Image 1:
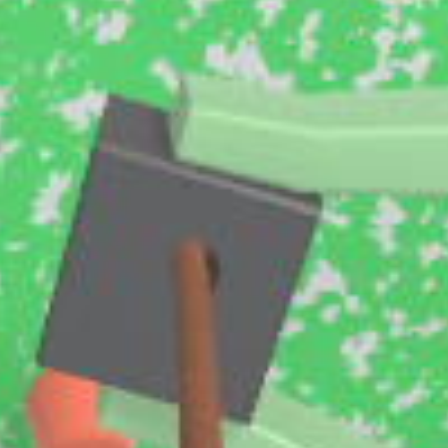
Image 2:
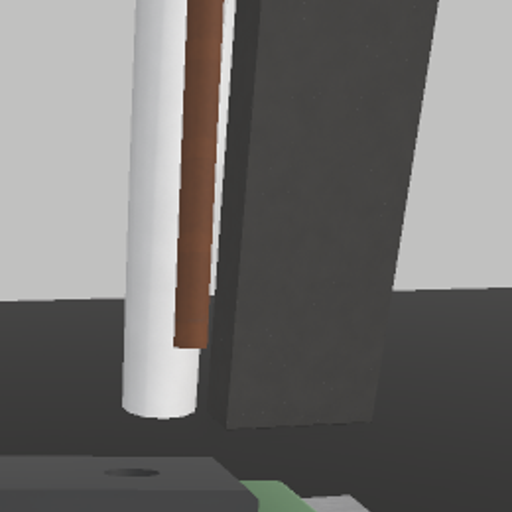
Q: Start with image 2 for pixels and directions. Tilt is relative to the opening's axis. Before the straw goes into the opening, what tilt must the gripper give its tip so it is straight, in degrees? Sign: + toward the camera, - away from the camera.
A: +3°

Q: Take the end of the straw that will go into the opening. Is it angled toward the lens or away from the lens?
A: Away from the lens

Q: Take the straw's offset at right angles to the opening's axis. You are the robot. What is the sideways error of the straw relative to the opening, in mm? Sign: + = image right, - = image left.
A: +8.3 mm

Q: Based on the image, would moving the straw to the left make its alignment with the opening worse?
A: No

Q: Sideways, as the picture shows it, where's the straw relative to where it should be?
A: Too far right

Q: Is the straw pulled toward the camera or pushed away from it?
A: pushed

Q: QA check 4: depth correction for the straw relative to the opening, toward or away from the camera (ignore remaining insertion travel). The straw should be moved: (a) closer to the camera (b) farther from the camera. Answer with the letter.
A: a
